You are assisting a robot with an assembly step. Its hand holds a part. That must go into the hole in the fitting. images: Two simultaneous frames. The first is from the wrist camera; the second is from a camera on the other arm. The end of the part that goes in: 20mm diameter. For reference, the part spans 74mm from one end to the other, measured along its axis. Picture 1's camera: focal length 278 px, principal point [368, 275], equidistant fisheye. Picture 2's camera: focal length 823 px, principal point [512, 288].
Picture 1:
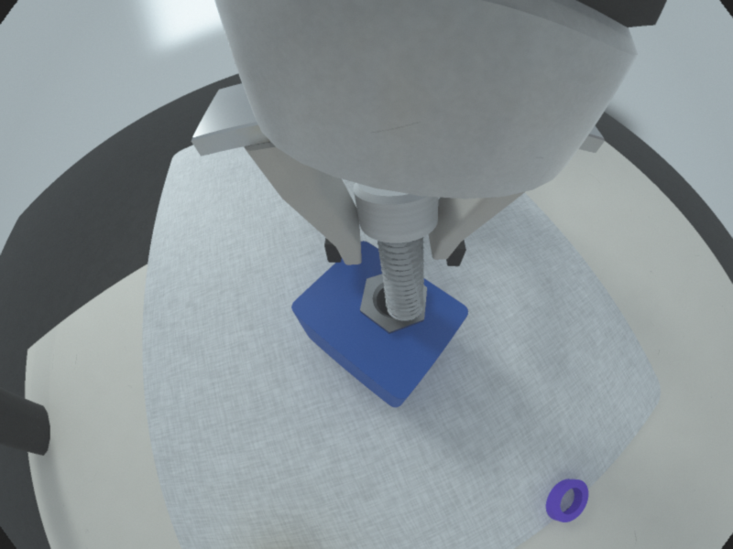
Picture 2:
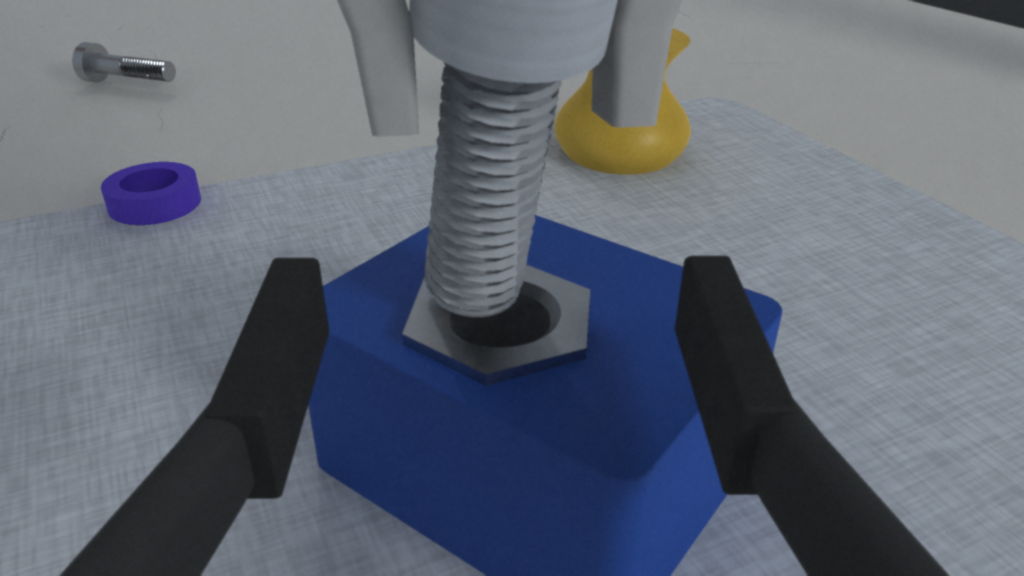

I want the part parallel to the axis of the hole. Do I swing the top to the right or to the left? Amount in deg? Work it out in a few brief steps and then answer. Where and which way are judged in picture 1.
Tip at [405, 306]
50 mm back along its center line: [399, 230]
If it were straight, that would be at [416, 248]
The difference has a component of 19.1 px to the left
At about 2.52 px/mm, that's 19.1 / 2.52 = 7.6 mm
Its top leans asin(7.6 / 50) = 9° that way, so its tip points to the right
Answer: Right, 9°

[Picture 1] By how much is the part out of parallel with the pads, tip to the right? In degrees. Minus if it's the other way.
6

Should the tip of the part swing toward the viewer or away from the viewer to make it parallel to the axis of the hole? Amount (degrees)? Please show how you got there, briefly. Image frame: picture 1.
Tip at [405, 306]
50 mm back along its center line: [399, 230]
If it were straight, that would be at [416, 248]
The difference has a component of 17.3 px away from the viewer
At about 1.9 px/mm, that's 17.3 / 1.9 = 9.1 mm
Its top leans asin(9.1 / 50) = 10° that way, so its tip points toward the viewer
Answer: Away, 10°

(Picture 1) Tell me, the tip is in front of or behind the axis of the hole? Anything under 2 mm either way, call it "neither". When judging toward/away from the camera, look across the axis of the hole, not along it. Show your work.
Picture 1: tip at [405, 306], hole at [394, 298]
Picture 2: tip at [472, 284], hole at [500, 310]
Let g be the gap along the axis, d the offset away from picture 1's camera, and s the offset to the right in picture 1
s ≈ 6.5 mm
In picture 1 it looks -3.8 mm out along the axis: 0.48 g + 0.88 d - 0.04 s = -3.8
In picture 2 it looks 5.4 mm out along the axis: 0.82 g - 0.56 d + 0.08 s = 5.4
Solving: g = 2.3 mm, d = -5.3 mm
Answer: In front
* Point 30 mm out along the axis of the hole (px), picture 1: [398, 267]
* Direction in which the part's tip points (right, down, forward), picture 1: [0.14, 0.70, 0.70]
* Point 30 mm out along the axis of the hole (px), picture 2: [500, 172]
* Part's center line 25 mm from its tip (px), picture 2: [486, 187]
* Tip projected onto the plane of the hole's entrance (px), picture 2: [472, 293]
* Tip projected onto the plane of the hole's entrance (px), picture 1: [404, 308]
